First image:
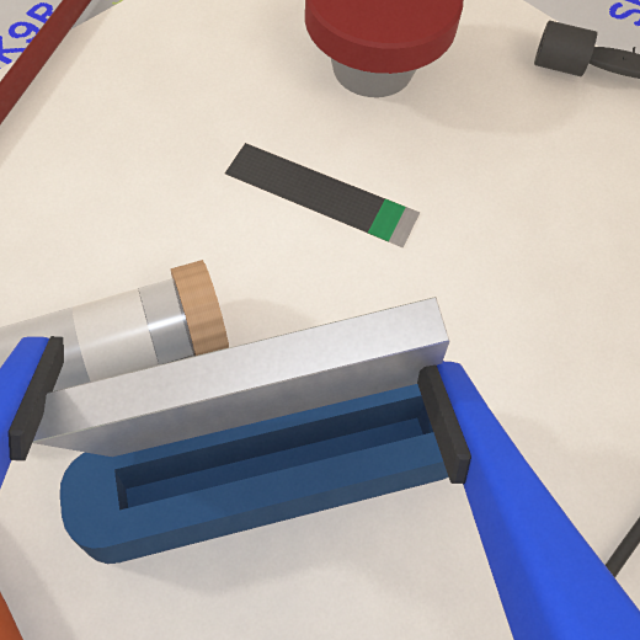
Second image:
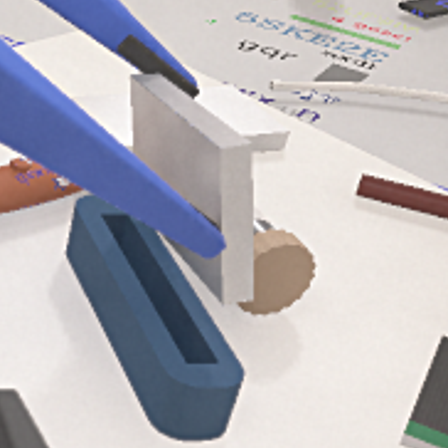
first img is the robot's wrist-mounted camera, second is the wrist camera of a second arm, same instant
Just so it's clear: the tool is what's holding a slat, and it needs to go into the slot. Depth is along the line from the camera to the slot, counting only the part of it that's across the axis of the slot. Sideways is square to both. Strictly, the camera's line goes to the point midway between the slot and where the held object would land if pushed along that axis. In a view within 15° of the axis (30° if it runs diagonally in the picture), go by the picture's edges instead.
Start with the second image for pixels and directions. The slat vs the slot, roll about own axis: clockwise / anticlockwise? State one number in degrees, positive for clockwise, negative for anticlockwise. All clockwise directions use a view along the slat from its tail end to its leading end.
3
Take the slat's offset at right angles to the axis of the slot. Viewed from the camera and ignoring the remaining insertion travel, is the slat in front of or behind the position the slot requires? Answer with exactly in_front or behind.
behind
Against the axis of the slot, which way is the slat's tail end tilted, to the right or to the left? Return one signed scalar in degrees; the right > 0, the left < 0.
-15
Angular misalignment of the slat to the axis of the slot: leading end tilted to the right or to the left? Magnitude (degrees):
15 degrees right
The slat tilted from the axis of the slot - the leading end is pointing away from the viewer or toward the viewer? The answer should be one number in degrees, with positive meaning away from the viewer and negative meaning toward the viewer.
-5
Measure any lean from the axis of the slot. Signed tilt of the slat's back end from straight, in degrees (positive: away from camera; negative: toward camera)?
+5°
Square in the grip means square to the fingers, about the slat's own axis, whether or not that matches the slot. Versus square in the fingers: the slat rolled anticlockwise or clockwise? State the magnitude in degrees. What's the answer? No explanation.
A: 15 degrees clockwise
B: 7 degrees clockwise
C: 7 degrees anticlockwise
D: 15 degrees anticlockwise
D
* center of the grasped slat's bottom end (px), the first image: (268, 400)
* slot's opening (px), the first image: (280, 449)
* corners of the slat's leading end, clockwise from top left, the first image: (108, 421), (426, 343), (436, 379), (112, 457)
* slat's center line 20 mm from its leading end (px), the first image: (251, 386)
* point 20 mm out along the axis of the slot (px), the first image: (281, 415)
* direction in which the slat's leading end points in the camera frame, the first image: [0.15, 0.35, 0.92]
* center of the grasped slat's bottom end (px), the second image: (188, 248)
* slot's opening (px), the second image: (154, 282)
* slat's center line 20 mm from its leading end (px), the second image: (186, 173)
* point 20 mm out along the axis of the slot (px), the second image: (172, 214)
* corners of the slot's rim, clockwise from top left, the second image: (100, 214), (128, 214), (219, 363), (186, 364)
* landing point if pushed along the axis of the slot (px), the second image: (179, 279)
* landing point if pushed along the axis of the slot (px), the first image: (268, 417)
